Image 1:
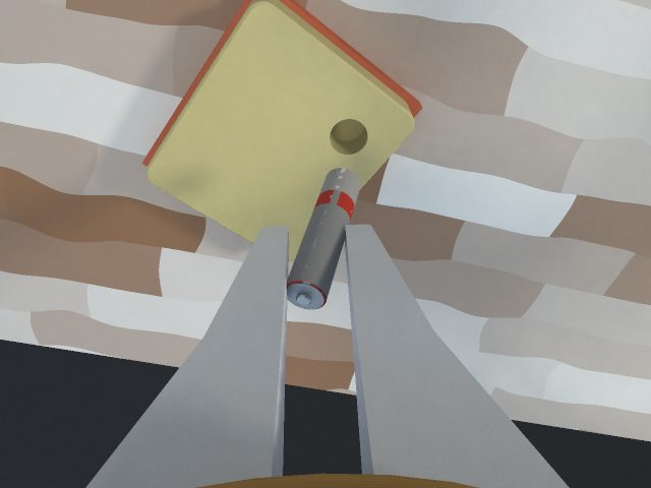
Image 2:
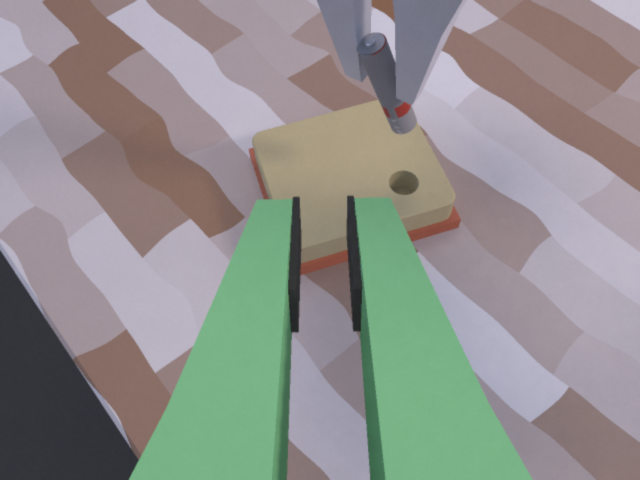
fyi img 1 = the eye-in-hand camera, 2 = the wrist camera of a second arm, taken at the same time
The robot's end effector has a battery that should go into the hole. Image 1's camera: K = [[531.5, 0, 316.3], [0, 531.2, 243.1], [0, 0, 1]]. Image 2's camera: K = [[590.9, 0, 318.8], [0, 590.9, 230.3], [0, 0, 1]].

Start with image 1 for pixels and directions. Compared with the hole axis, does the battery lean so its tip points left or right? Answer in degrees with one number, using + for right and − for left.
17
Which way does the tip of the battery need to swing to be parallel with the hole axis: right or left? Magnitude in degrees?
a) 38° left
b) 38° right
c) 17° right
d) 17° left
d
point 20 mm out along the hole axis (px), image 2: (407, 154)
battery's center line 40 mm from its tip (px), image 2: (374, 51)
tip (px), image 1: (343, 181)
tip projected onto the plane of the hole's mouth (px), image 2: (397, 176)
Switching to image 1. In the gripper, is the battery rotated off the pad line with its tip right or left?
right
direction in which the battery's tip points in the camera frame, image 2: [0.36, 0.46, 0.81]
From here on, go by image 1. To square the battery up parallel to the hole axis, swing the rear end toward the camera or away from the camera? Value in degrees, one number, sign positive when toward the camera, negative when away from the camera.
9
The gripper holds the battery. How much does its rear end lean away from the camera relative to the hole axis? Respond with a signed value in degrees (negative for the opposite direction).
9
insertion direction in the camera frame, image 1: [-0.02, -0.56, 0.83]
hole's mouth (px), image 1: (348, 137)
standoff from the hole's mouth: 35.4 mm
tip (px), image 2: (403, 123)
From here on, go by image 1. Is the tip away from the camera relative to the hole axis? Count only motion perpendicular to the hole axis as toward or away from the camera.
no
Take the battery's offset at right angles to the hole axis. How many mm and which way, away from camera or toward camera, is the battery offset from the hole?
1.8 mm toward the camera.
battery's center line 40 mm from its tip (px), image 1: (308, 284)
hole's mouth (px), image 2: (403, 182)
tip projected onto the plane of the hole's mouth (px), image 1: (337, 134)
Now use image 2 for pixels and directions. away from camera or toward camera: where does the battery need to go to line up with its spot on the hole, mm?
toward camera, 2.7 mm
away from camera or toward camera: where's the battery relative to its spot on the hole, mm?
away from camera, 2.7 mm
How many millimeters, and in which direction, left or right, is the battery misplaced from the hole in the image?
3.0 mm, left
